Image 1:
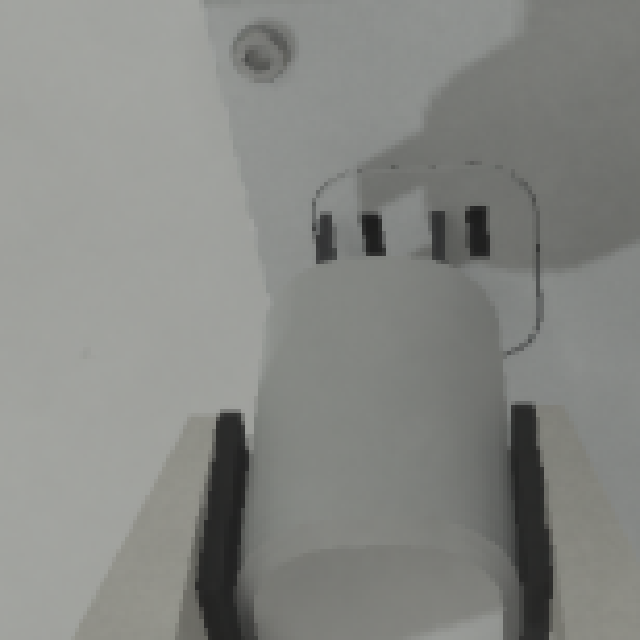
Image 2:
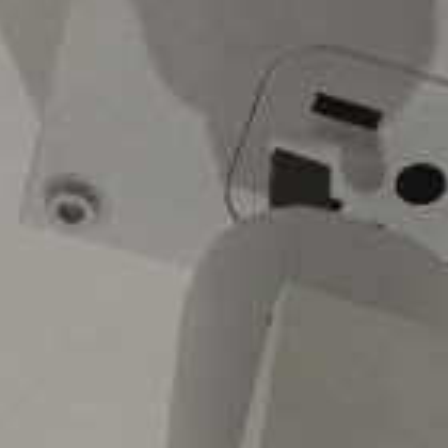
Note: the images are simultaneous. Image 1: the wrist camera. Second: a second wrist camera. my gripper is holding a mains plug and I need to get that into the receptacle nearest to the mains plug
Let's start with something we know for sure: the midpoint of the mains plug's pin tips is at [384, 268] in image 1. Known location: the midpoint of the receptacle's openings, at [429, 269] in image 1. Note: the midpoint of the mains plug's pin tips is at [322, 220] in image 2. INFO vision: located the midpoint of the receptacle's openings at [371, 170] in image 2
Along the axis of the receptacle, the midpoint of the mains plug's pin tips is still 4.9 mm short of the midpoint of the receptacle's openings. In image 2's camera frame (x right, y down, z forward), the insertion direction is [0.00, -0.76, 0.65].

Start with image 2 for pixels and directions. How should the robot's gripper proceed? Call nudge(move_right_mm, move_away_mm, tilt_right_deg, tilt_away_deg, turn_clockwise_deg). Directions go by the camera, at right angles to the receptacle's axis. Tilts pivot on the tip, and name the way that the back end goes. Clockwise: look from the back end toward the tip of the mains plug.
nudge(5.5, -3.1, -1, 4, -4)
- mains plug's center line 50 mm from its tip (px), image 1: [381, 587]
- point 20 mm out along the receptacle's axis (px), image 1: [421, 376]
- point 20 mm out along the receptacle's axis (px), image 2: [373, 292]
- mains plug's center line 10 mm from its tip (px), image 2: [322, 276]
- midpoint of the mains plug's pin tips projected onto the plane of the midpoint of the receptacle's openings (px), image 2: [322, 192]
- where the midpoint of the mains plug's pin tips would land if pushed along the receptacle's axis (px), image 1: [387, 244]
